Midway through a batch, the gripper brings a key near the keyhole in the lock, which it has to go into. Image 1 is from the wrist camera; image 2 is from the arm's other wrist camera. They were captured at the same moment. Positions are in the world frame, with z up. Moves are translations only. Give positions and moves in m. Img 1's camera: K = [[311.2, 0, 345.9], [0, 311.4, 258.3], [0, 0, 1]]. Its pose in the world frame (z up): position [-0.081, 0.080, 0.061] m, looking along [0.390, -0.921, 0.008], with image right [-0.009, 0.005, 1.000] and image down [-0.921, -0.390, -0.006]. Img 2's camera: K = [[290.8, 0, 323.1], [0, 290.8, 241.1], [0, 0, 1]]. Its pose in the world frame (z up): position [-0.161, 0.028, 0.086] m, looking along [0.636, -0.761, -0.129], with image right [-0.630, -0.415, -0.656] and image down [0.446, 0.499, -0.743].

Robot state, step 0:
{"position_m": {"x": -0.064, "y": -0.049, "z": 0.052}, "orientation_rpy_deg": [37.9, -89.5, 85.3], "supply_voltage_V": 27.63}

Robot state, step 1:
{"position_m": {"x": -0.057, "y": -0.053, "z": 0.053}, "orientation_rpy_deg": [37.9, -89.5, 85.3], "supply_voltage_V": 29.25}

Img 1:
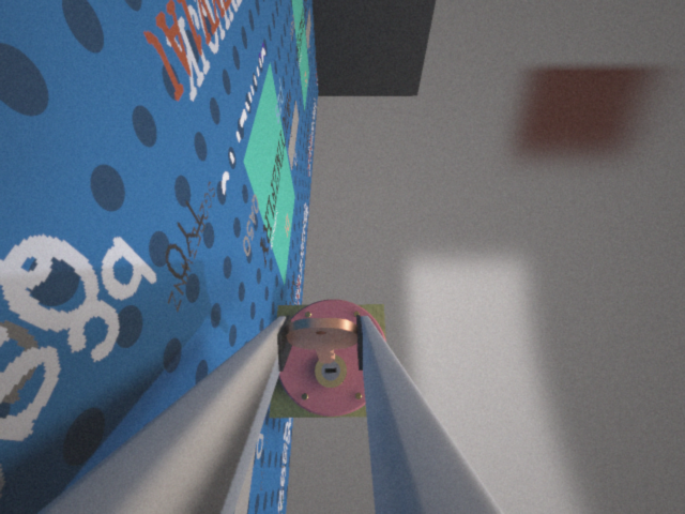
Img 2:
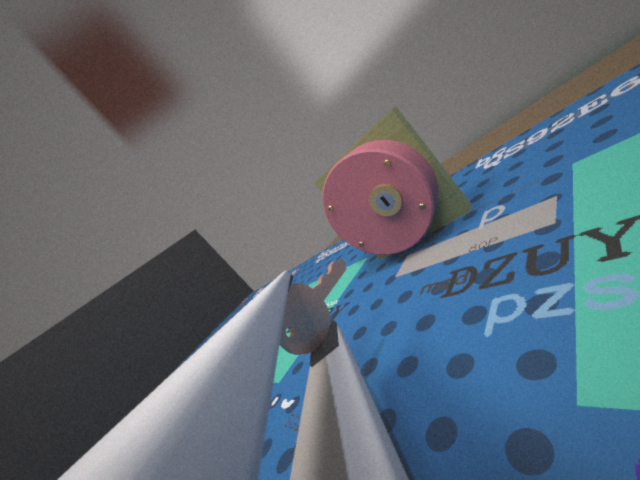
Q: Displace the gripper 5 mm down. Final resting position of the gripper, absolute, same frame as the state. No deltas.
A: {"x": -0.057, "y": -0.053, "z": 0.048}
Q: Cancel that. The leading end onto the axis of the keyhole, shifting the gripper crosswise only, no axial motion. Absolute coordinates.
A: {"x": -0.057, "y": -0.053, "z": 0.051}
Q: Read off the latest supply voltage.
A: 29.25 V
